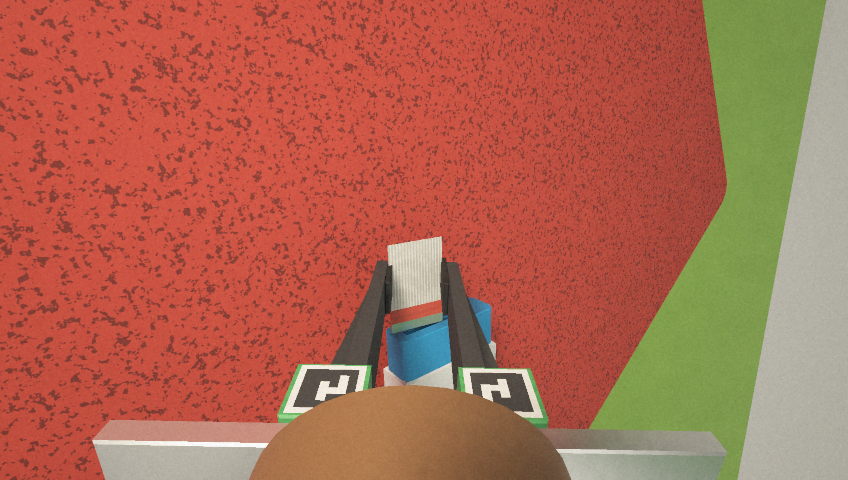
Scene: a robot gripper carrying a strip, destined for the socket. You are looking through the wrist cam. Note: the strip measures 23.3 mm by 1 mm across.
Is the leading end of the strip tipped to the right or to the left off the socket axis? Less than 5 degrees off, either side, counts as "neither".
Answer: neither

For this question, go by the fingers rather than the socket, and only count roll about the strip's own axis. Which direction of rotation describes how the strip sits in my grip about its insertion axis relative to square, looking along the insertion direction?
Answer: Counterclockwise

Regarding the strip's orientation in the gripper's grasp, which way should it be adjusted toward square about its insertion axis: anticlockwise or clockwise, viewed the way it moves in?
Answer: Clockwise

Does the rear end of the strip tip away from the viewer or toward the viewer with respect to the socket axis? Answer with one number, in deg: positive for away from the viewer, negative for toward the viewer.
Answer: -1

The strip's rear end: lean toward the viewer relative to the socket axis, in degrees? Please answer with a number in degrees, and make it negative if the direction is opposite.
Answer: 1

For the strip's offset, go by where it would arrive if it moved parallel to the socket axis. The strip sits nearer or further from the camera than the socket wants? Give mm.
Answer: Nearer, 5 mm.

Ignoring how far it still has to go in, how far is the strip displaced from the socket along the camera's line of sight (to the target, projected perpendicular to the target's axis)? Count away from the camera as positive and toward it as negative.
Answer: -5 mm

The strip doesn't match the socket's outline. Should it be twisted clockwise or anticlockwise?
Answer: anticlockwise

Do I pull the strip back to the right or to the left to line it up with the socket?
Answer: right

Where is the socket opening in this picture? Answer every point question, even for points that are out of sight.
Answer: (428, 324)

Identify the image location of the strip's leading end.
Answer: (417, 326)

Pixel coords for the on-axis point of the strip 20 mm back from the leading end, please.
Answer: (416, 282)

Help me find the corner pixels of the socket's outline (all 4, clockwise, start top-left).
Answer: (404, 332), (448, 315), (452, 316), (407, 334)

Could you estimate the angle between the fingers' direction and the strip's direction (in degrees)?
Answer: 94

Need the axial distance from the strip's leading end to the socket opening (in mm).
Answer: 2

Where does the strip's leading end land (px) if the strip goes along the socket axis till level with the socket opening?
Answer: (417, 331)

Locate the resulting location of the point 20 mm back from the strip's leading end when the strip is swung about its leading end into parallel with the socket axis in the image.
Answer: (415, 282)
